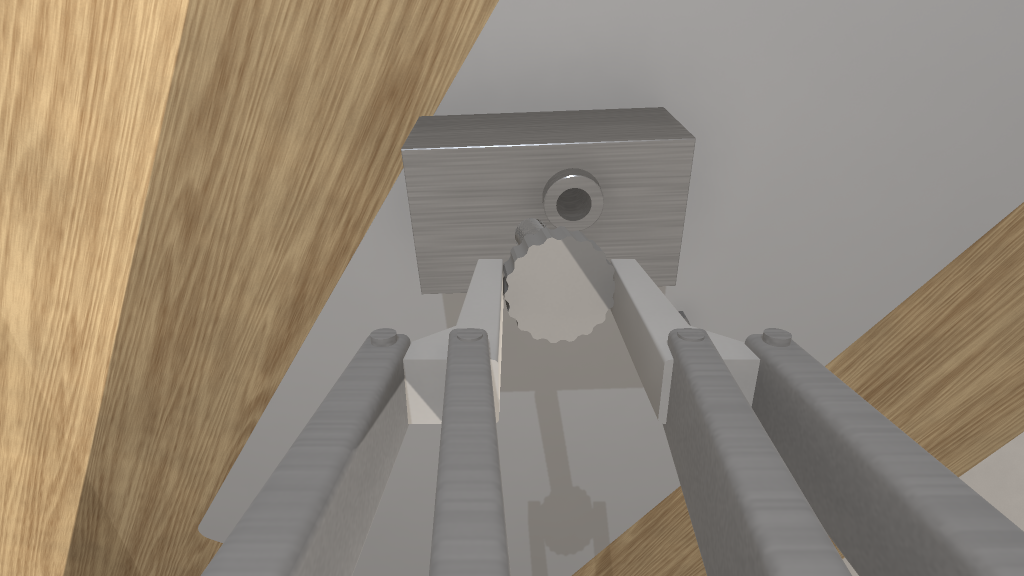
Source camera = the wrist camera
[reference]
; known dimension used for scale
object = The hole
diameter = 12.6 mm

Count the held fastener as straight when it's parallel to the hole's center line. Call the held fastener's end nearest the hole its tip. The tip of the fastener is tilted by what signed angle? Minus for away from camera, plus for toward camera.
-9.3°

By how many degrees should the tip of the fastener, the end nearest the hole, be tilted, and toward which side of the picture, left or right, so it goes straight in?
7.5° to the right

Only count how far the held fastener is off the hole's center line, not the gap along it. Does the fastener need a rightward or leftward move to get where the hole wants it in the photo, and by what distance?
Rightward, 16 mm

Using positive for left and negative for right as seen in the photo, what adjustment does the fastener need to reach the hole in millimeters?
-16 mm

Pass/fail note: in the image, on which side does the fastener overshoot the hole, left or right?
Left

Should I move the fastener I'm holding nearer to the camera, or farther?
I should move it nearer.

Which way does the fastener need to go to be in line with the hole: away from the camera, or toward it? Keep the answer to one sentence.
It needs to go toward the camera.

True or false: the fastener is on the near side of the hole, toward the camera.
False
